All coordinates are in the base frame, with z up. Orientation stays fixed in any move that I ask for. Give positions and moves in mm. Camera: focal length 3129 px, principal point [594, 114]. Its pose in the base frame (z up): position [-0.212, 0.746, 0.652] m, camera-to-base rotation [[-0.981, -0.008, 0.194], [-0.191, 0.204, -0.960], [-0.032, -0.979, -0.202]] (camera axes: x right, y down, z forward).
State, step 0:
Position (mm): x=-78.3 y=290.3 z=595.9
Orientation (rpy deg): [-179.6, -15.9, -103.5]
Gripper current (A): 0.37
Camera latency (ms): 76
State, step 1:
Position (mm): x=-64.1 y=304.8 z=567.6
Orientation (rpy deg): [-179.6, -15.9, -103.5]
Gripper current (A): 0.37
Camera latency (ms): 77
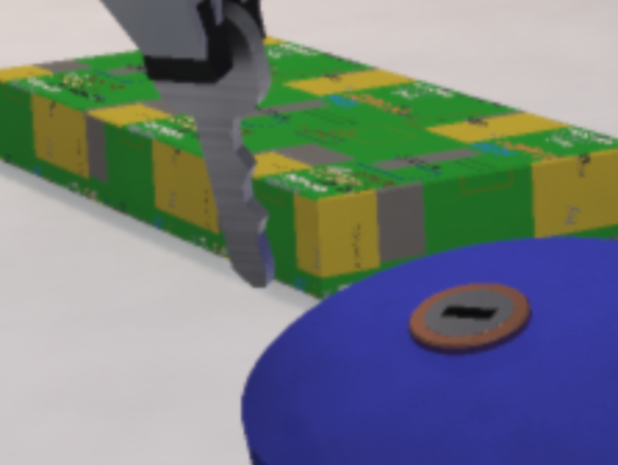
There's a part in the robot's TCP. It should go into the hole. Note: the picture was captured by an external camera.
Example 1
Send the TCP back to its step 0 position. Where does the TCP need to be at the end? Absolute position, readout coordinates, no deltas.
x=-78.3 y=290.3 z=595.9
